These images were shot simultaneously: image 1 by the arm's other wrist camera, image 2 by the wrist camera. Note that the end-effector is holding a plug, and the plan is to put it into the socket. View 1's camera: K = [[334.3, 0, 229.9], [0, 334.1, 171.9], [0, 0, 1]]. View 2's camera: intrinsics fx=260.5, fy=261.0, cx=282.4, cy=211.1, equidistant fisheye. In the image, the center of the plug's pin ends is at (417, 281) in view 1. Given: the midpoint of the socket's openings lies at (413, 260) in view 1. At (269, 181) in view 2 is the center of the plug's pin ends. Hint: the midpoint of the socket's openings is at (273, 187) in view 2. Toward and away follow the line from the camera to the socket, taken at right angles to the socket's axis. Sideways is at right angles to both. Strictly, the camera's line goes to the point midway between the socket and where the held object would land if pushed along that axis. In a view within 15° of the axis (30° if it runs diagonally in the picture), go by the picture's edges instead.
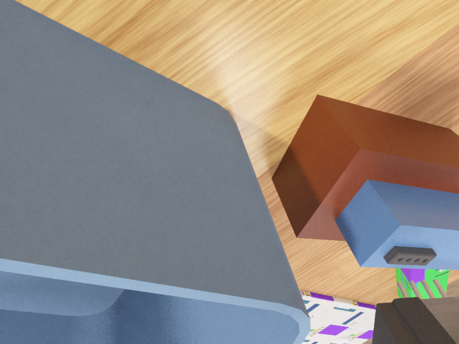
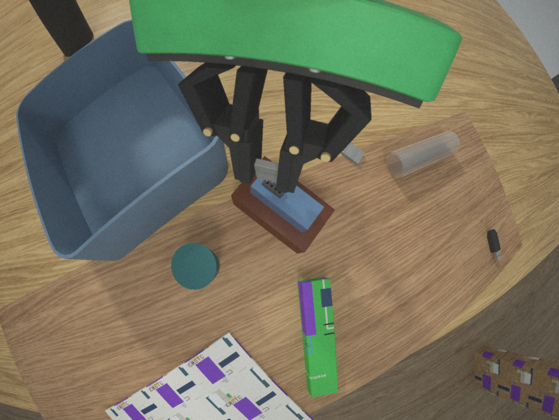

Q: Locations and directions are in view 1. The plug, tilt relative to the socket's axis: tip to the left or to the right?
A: Right
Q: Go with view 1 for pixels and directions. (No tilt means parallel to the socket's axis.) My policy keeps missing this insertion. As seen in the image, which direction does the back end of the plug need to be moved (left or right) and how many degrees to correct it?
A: Right, 5 degrees
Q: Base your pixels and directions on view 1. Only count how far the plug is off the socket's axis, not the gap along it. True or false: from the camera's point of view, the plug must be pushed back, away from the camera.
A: True
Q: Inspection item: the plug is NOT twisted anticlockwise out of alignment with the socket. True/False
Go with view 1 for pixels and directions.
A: False
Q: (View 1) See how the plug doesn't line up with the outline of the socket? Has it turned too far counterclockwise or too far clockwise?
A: counterclockwise
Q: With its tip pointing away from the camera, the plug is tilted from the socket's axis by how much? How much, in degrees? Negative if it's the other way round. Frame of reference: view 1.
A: 7
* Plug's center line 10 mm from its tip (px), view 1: (435, 314)
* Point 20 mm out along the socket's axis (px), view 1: (458, 324)
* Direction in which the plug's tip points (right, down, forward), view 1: [-0.05, -0.63, 0.77]
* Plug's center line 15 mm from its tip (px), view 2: (268, 171)
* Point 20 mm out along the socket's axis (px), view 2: (276, 178)
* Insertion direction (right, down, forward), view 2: [-0.13, 0.19, 0.97]
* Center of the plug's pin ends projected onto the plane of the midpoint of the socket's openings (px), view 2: (268, 184)
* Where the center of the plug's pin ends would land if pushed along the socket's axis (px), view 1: (403, 260)
